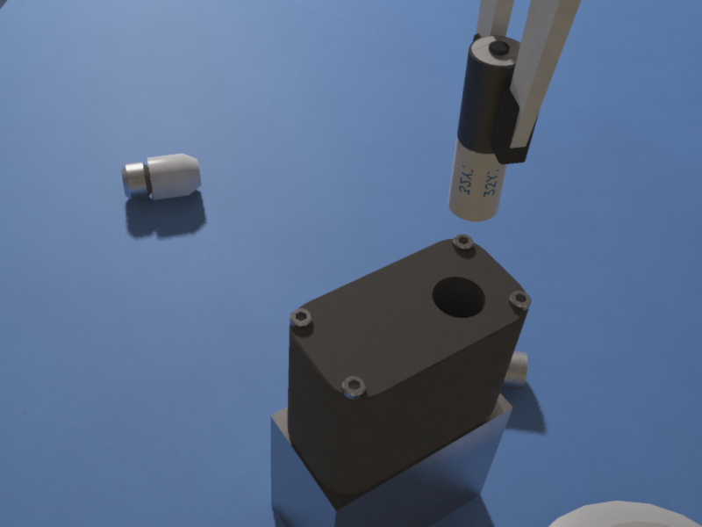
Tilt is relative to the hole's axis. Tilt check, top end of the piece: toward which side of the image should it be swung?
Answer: Right
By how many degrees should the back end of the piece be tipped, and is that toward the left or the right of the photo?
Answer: 3°, toward the right.
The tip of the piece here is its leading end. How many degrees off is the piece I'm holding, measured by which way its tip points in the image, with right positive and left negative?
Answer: 3°
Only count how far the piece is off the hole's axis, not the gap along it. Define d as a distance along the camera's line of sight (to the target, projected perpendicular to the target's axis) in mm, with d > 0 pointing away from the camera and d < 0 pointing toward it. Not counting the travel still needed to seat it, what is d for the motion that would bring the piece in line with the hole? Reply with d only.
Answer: -4
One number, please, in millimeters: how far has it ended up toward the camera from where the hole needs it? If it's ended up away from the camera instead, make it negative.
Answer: -4 mm
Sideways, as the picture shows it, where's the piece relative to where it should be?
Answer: Too far left
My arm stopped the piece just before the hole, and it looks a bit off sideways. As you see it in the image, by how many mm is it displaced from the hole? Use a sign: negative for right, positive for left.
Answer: +2 mm
